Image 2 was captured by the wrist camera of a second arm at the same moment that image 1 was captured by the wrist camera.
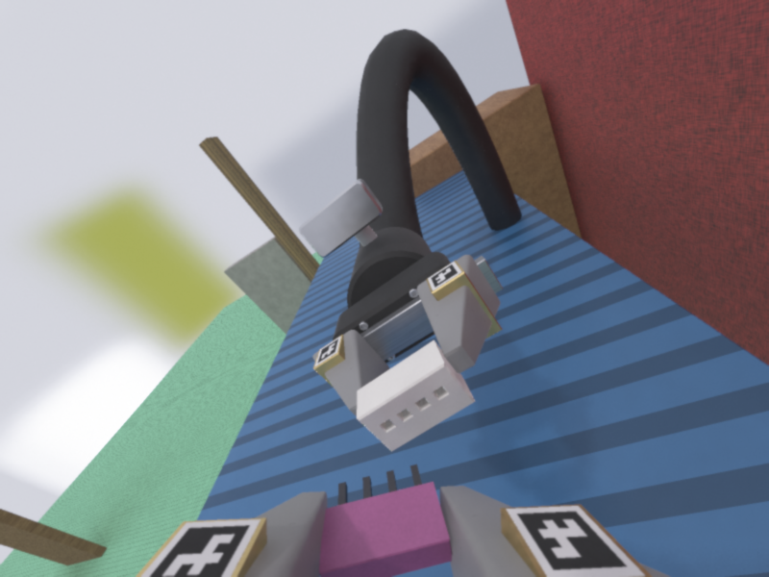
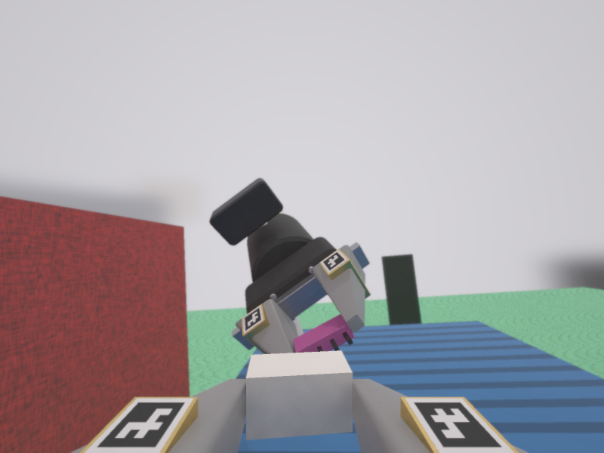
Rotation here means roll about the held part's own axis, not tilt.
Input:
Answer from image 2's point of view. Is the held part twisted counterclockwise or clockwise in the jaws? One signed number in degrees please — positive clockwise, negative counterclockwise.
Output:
10
